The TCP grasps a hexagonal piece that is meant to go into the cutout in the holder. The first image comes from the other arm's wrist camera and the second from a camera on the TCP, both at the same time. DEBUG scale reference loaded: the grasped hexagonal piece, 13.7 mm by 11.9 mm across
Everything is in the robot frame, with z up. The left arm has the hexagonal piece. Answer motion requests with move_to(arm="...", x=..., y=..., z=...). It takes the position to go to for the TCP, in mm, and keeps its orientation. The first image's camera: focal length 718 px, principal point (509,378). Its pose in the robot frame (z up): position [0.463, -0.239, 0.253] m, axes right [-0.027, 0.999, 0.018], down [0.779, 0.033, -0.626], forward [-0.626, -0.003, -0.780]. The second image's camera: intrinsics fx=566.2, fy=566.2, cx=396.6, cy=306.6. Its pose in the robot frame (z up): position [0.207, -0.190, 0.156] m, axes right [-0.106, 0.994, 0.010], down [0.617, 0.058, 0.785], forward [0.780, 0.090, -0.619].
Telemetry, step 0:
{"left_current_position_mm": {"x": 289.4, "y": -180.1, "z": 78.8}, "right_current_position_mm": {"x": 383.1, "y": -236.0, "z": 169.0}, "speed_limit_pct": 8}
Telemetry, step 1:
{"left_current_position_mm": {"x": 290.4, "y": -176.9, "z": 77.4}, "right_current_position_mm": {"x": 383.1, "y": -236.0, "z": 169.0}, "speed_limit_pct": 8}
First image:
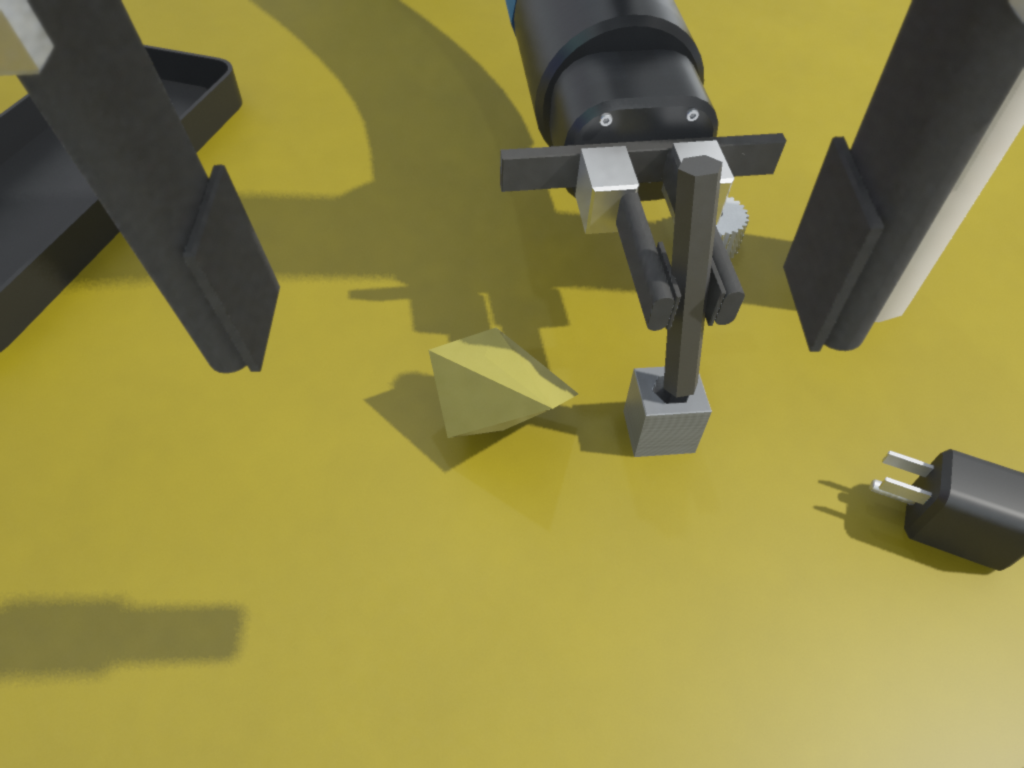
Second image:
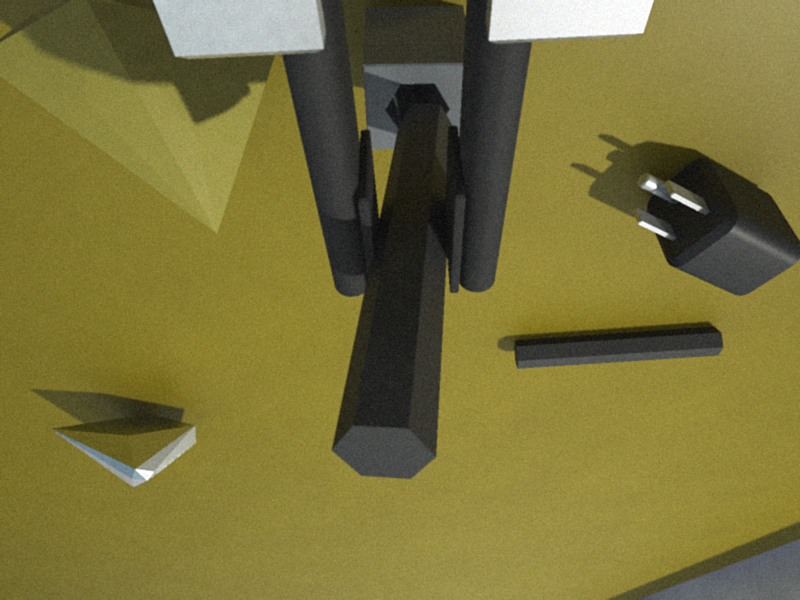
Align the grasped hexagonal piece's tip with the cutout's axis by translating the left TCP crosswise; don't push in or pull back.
move_to(arm="left", x=288.7, y=-179.1, z=77.4)
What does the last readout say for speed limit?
8%
